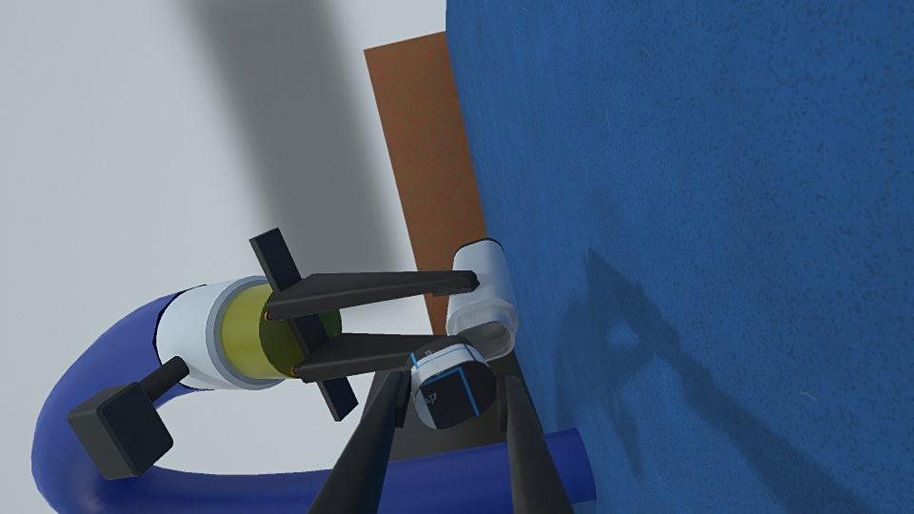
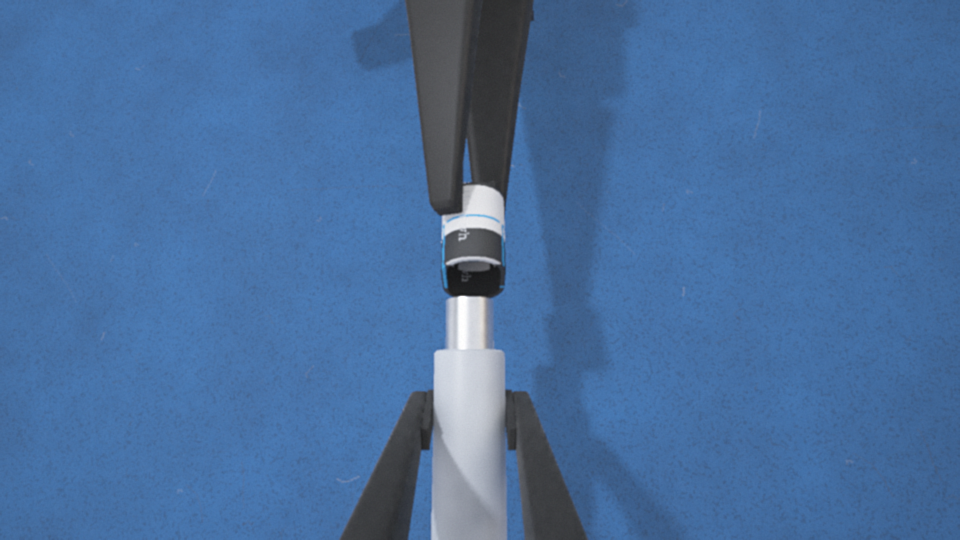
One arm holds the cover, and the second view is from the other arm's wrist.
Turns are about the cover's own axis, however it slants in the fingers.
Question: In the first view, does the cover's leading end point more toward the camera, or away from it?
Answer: Away
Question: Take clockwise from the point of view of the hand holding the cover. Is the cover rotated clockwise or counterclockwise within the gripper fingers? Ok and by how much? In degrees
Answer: 22° counterclockwise
